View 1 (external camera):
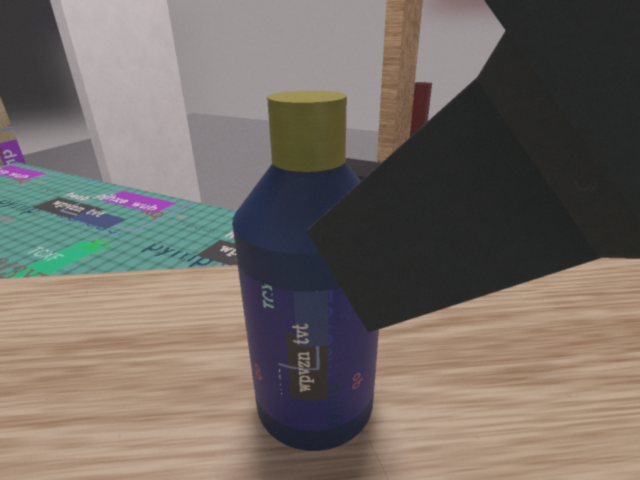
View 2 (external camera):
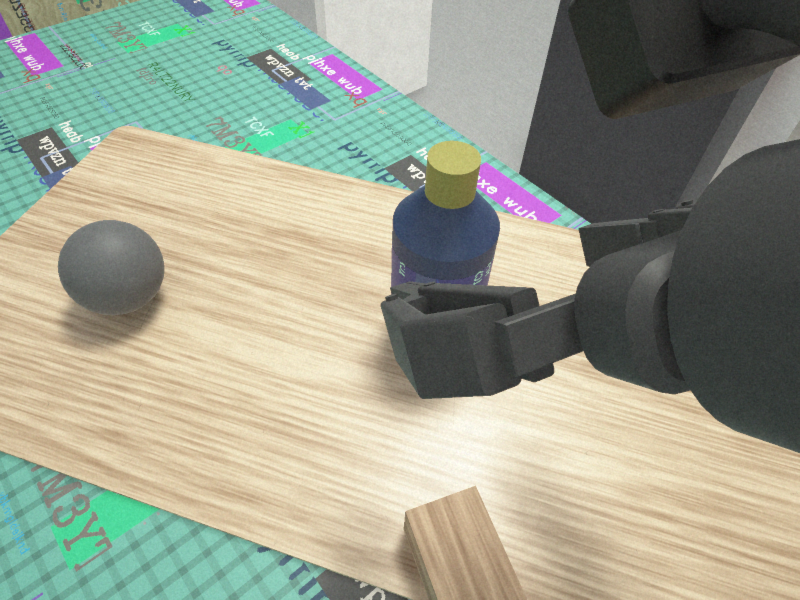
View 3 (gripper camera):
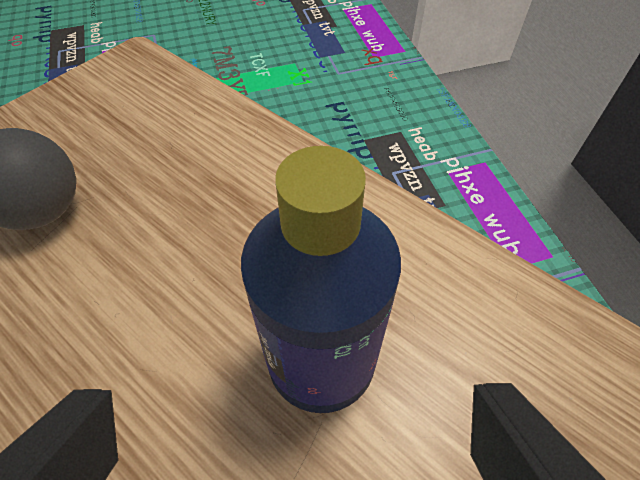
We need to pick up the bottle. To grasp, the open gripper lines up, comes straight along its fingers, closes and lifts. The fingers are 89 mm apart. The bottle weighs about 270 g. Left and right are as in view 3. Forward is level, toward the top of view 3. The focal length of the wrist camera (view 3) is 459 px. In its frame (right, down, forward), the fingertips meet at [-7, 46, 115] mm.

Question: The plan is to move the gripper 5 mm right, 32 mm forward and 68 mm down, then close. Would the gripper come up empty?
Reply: Yes
